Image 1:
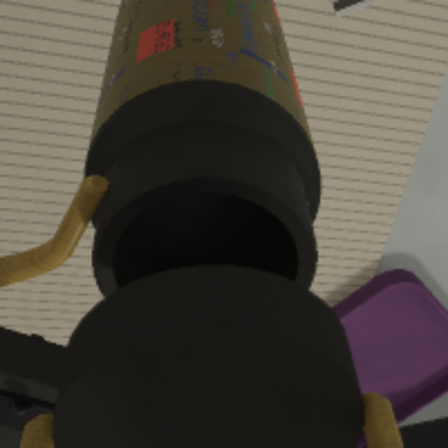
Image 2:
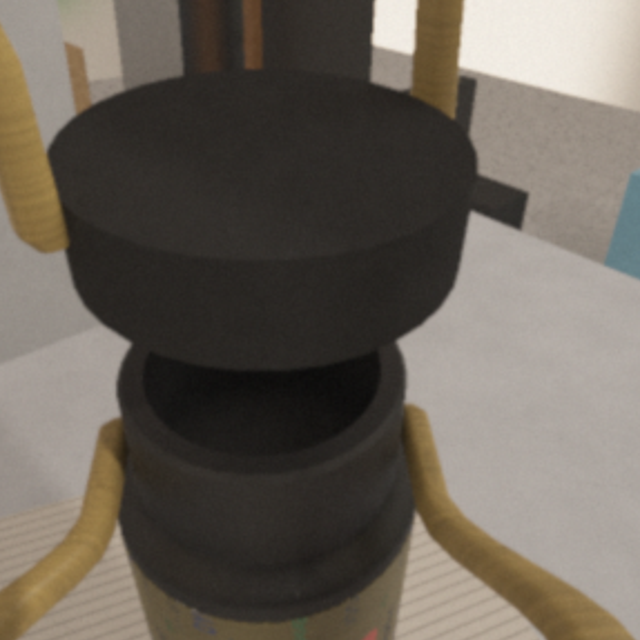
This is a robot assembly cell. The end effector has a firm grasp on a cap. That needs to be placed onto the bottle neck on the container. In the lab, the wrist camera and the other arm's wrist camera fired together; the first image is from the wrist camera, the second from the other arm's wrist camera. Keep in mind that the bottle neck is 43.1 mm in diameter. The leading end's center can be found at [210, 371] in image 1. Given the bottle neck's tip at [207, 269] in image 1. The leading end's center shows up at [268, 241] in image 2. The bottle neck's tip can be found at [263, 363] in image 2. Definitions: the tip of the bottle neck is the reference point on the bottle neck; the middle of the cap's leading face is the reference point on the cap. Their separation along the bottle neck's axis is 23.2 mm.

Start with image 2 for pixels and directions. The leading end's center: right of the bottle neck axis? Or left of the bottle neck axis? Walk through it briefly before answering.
Leading end at [268, 241], bottle neck at [263, 363]
Gap along the axis ≈ 23.2 mm
Pushed straight on, it lands at [273, 374]
Its miss has a component of 9.8 px right
Scale that way ≈ 6.78 px/mm
Offset = 9.8 / 6.78 = 1.4 mm
Answer: right
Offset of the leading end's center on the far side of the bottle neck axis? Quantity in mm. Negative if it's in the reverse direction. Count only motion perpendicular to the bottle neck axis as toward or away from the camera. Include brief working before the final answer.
Image 2: leading end at [268, 241], bottle neck at [263, 363]
Image 1: leading end at [210, 371], bottle neck at [207, 269]
Let g be the gap along the axis, d the offset away from image 2's camera, and s the offset to the right in image 2
s ≈ 1.4 mm
In image 2 it looks 15.2 mm out along the axis: 0.73 g + 0.68 d - 0.01 s = 15.2
In image 1 it looks 17.3 mm out along the axis: 0.65 g - 0.67 d + 0.37 s = 17.3
Solving: g = 23.2 mm, d = -2.5 mm
Answer: -2.5
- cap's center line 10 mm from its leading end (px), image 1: [212, 419]
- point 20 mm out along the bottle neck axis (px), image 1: [209, 345]
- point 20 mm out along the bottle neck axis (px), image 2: [257, 251]
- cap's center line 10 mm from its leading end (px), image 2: [266, 169]
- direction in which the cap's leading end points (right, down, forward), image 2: [-0.03, 0.78, 0.62]
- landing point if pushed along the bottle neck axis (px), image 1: [207, 280]
